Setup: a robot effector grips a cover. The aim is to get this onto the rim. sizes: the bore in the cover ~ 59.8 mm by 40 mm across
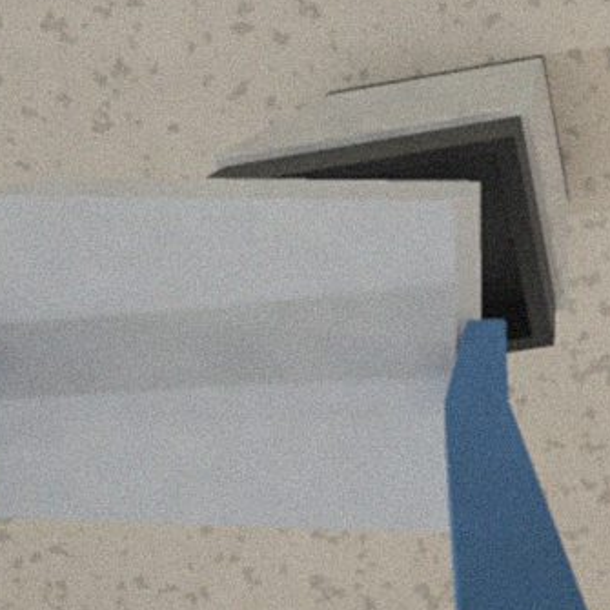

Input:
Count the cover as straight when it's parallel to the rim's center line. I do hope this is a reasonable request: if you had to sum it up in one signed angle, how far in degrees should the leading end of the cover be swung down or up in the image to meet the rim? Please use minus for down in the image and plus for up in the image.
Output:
+6°

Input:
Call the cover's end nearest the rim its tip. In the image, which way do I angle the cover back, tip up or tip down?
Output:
Tip up

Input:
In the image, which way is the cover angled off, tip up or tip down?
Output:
Tip down

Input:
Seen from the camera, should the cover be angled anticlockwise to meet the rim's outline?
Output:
Yes

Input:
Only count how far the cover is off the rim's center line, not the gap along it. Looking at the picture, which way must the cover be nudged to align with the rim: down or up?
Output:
Down

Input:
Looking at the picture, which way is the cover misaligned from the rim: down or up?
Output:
Up

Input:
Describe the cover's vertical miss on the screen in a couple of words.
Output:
Too far up

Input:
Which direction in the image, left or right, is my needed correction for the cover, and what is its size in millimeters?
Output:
Right, 9.1 mm

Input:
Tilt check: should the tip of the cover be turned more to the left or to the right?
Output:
left

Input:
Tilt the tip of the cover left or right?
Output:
Left

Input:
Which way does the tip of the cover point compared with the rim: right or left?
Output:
Right
